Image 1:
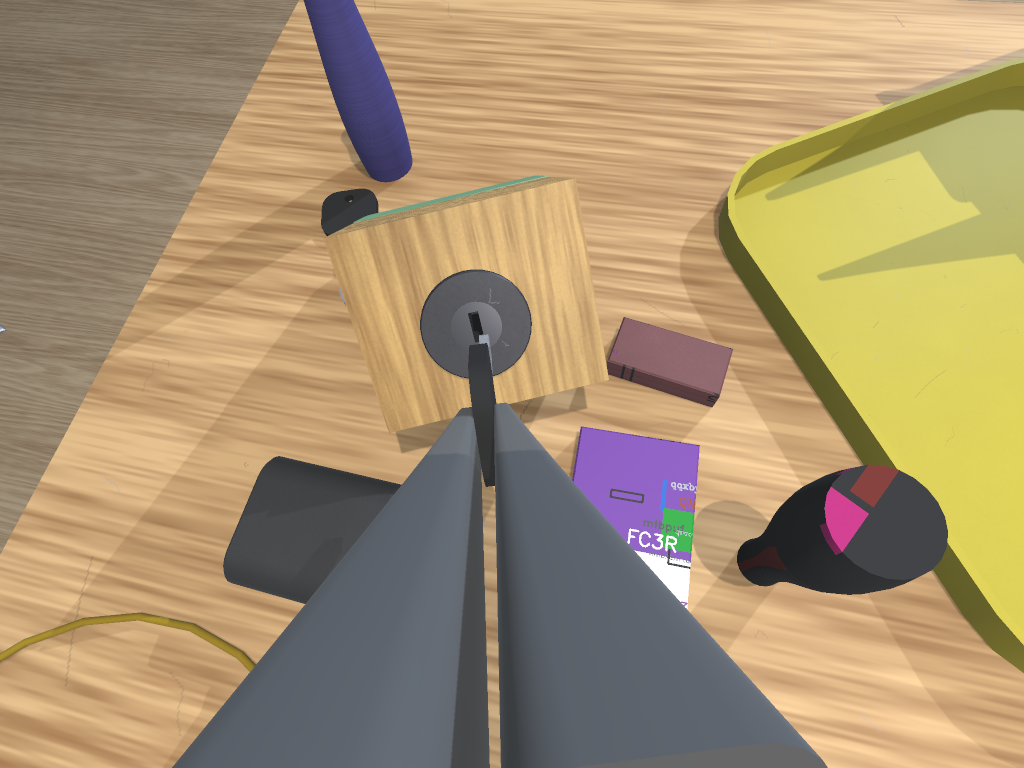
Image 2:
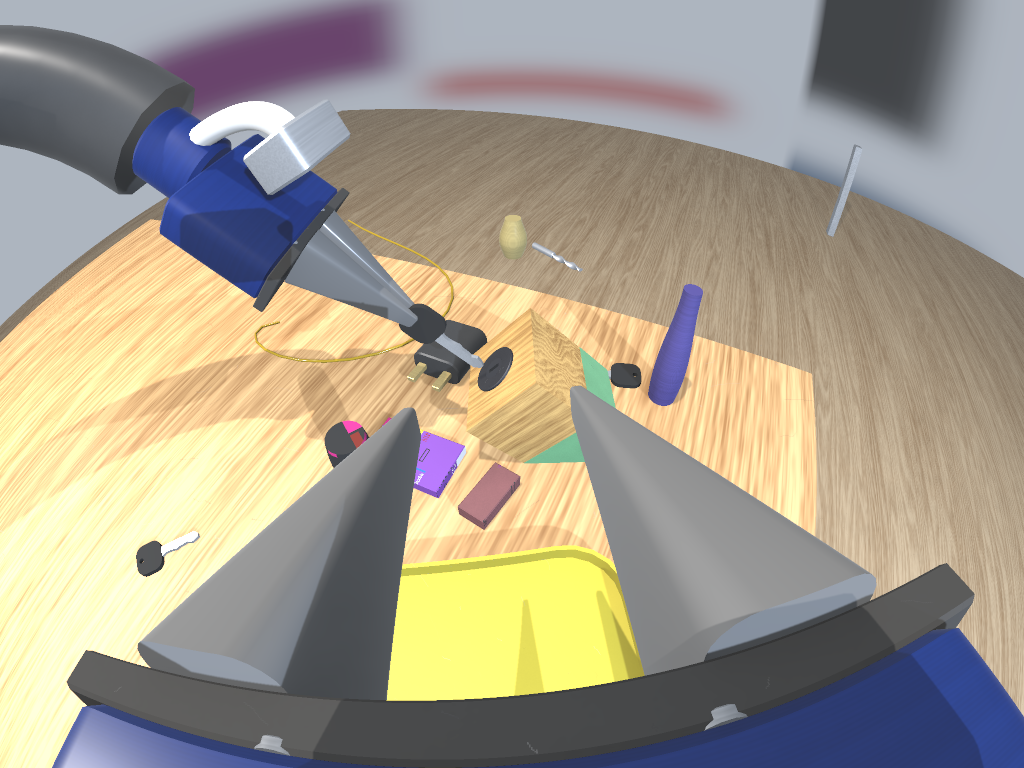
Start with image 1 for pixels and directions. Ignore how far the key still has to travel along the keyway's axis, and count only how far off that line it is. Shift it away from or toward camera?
Toward

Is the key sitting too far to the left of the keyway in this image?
No

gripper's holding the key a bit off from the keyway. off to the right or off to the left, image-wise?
to the right

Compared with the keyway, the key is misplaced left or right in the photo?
Right

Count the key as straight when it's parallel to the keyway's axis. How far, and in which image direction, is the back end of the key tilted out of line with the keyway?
3° to the left

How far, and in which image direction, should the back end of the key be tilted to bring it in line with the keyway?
3° to the right

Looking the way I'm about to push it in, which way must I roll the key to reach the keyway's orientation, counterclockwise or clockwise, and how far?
Counterclockwise, 6°.
